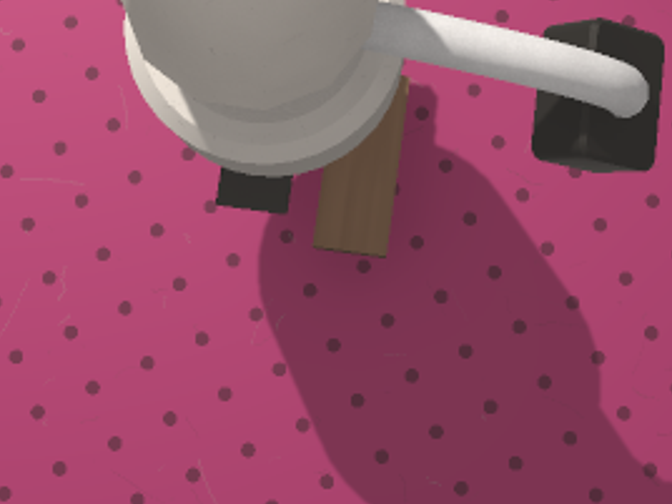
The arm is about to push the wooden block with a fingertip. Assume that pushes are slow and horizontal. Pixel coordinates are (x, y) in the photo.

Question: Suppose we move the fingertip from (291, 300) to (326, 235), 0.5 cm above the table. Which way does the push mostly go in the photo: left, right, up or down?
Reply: up

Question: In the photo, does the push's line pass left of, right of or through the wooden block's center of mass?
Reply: Through it

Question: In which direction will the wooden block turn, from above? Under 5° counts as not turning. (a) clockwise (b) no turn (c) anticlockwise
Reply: b
